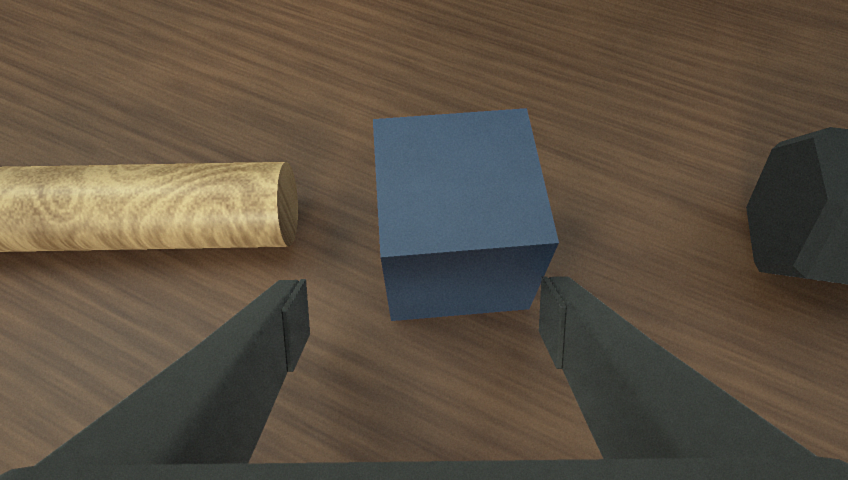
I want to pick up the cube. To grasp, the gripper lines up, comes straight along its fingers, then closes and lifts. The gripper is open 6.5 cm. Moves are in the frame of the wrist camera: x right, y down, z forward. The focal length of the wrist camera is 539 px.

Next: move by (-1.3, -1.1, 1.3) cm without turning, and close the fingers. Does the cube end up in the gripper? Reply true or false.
false

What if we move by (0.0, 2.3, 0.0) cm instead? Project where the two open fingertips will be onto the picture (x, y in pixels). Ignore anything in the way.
(308, 388) and (539, 385)

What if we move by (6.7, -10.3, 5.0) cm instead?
(515, 15) and (689, 13)
